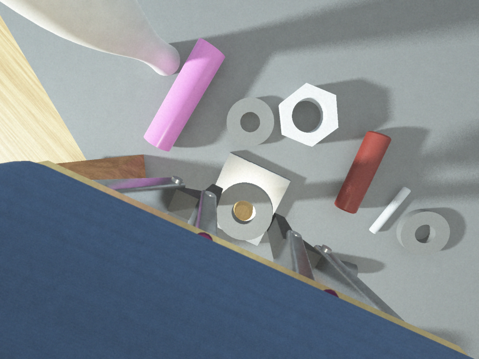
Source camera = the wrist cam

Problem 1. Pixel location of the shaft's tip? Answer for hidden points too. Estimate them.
x=242, y=212
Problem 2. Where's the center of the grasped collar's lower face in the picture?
x=245, y=209
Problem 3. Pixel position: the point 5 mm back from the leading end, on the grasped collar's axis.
x=243, y=211
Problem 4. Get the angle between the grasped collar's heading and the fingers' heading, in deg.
9 deg
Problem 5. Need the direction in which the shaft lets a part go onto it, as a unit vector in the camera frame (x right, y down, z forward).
[0.08, -0.17, 0.98]
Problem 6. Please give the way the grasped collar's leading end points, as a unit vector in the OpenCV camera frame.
[0.16, -0.14, 0.98]
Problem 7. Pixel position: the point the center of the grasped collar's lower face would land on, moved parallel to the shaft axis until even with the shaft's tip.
x=245, y=207
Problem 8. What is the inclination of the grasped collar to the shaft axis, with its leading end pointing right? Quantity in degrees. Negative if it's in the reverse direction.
5
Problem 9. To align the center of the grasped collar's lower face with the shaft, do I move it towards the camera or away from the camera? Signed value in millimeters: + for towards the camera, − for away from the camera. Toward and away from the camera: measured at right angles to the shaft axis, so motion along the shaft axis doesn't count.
-3.0
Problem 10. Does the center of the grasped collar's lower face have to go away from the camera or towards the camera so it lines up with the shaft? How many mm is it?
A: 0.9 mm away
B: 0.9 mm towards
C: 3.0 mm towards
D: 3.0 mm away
D
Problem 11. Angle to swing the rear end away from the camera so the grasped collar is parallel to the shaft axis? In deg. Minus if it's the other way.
1
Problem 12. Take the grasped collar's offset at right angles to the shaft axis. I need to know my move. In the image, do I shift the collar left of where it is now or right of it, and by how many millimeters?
Left of it, 1.2 mm
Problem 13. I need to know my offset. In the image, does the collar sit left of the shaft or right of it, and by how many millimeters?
Right of it, 1.2 mm
